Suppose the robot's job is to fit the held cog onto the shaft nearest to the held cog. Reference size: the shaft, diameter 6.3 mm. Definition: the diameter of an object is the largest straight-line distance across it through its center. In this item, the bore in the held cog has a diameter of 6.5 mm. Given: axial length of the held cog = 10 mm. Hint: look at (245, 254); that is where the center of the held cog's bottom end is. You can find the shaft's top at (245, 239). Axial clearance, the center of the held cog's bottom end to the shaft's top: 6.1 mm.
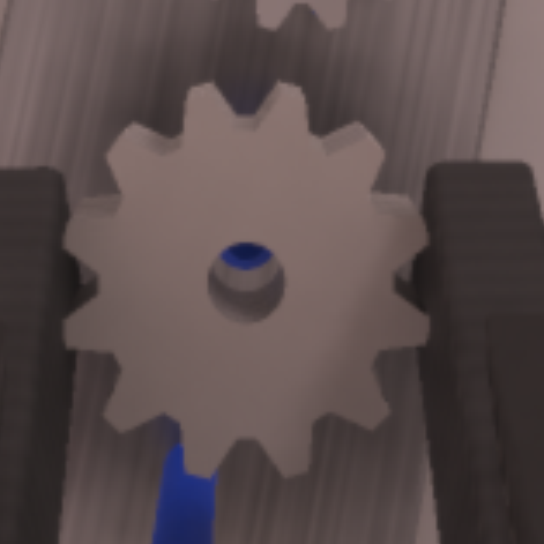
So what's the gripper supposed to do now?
It's lined up and straight, so slide it straight on.
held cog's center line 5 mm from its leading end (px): (246, 268)
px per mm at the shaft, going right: 10.5
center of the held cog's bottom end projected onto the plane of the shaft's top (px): (245, 238)
